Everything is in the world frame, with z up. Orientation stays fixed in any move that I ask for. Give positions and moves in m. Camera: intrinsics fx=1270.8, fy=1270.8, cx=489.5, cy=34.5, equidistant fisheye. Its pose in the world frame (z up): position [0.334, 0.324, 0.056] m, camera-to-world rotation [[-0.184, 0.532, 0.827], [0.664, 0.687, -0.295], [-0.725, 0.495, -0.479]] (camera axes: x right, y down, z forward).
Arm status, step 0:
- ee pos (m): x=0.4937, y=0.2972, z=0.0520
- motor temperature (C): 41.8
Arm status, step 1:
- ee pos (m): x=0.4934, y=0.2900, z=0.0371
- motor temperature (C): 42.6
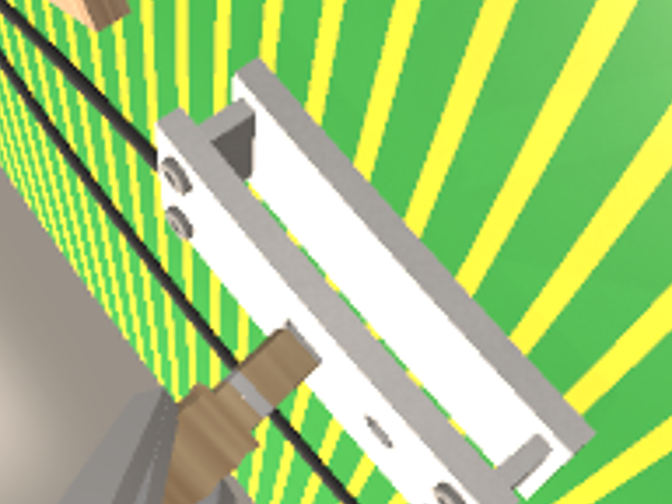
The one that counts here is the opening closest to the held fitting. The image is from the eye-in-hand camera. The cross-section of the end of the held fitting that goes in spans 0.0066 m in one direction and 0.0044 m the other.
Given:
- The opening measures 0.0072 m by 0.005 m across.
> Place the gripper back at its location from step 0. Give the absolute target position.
x=0.4937, y=0.2972, z=0.0520
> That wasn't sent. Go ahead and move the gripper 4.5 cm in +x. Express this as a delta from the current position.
x=0.0450, y=0.0000, z=0.0000
